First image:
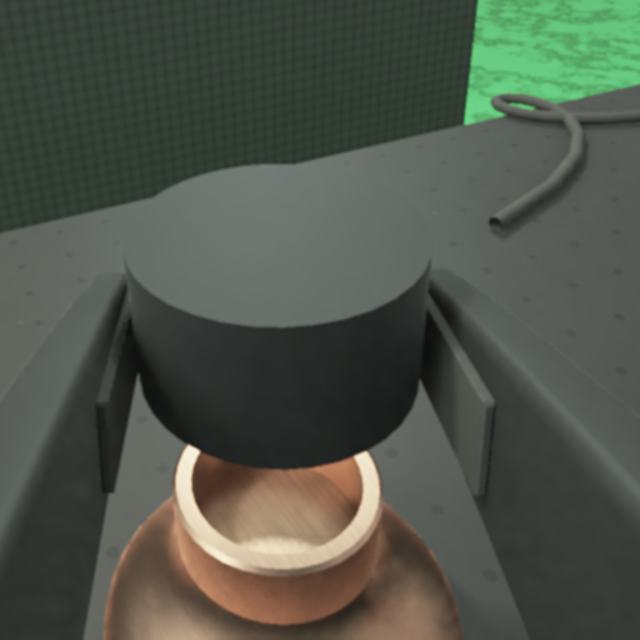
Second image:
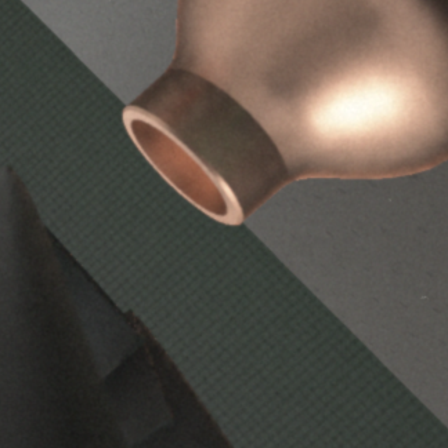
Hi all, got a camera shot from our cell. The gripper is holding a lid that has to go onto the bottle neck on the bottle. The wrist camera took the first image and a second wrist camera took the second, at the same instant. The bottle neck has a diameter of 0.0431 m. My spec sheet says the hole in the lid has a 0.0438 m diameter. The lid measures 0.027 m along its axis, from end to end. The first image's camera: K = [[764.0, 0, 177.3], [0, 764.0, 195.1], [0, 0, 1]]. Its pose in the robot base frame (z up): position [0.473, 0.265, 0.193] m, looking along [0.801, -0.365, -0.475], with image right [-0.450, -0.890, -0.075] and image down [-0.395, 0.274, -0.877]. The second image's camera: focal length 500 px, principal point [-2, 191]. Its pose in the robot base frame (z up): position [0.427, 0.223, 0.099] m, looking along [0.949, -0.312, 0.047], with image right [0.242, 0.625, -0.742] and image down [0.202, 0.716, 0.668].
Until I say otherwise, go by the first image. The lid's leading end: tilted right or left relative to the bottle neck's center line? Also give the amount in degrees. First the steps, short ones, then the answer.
Leading end at [276, 362]
20 mm back along its center line: [274, 267]
If it were straight, that would be at [274, 267]
The difference has a component of 0.0 px left
At about 6.2 px/mm, that's 0.0 / 6.2 = 0.0 mm
Its back end leans asin(0.0 / 20) = 0° that way
=> 0 degrees
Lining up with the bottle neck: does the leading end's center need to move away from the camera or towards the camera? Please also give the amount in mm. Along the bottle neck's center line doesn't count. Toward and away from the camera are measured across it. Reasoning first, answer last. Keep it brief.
The first image: leading end at [276, 362], bottle neck at [275, 478]
The second image: leading end at [80, 266], bottle neck at [176, 167]
Let g be the gap along the axis, d the offset away from the first image's camera, and s the offset to the right in the first image
s ≈ 0.4 mm
In the first image it looks 19.0 mm out along the axis: 0.66 g + 0.75 d = 19.0
In the second image it looks 34.6 mm out along the axis: 0.97 g + 0.21 d - 0.1 s = 34.6
Solving: g = 37.3 mm, d = -7.5 mm
=> 7.5 mm away
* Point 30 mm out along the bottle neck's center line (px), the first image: [273, 366]
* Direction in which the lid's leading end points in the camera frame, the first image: [0.07, 0.88, 0.48]
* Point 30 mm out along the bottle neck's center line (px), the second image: [93, 240]
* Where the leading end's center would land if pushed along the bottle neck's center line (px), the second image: [188, 171]
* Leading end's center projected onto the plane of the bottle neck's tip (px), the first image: [278, 507]
